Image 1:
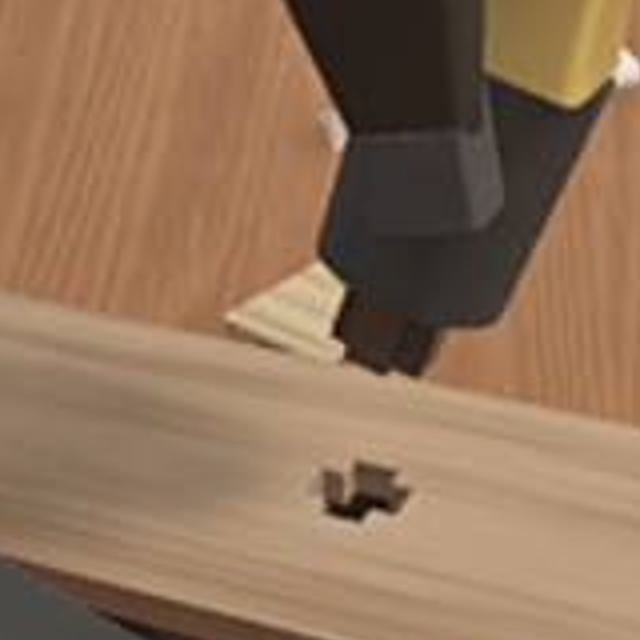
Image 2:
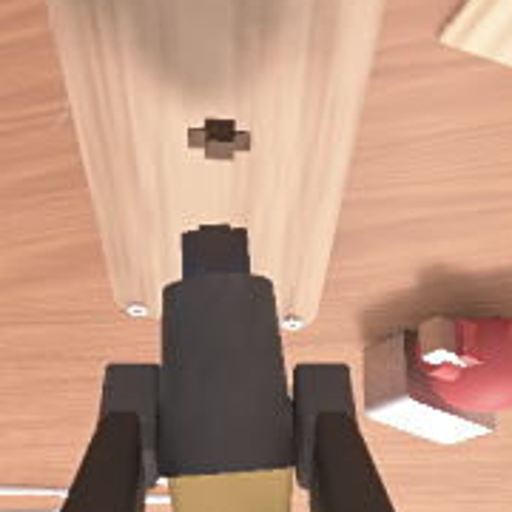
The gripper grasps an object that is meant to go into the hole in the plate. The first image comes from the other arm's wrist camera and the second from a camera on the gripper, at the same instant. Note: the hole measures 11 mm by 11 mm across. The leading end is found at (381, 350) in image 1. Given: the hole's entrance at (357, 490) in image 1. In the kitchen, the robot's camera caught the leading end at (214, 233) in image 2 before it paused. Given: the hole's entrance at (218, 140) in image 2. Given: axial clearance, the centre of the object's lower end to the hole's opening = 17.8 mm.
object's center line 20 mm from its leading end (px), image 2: (222, 360)

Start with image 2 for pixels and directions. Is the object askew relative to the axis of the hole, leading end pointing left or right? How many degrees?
10° left
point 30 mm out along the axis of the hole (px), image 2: (200, 293)
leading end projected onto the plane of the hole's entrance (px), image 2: (223, 149)

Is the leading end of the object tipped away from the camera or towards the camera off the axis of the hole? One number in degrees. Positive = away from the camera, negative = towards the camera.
-16

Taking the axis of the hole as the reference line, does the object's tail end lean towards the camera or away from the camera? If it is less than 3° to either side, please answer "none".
away
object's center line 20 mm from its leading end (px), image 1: (445, 183)

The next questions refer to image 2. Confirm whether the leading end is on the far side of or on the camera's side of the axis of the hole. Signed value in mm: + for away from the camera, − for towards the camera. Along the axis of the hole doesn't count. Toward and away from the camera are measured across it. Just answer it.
2.3

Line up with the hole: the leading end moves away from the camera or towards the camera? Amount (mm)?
2.3 mm towards
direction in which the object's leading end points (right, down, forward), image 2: [-0.07, -0.92, 0.39]
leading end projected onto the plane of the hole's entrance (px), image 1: (380, 490)

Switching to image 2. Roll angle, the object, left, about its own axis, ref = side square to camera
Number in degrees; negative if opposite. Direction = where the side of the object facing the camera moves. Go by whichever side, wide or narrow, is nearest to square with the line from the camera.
0
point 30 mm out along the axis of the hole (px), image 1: (356, 247)

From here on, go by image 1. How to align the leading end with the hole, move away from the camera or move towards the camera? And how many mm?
0.1 mm away
